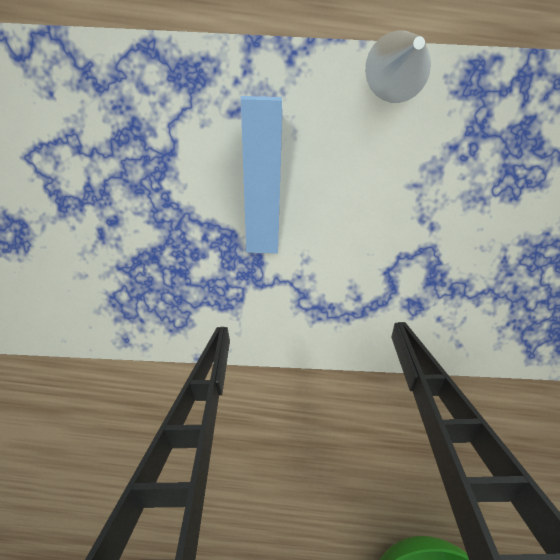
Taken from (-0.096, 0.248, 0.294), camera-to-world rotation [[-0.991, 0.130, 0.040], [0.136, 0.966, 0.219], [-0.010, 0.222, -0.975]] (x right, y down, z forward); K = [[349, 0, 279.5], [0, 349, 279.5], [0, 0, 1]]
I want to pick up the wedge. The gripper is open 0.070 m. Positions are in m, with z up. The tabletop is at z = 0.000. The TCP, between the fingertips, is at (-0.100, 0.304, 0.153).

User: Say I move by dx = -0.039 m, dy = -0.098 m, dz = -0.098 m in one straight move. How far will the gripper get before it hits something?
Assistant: All the way
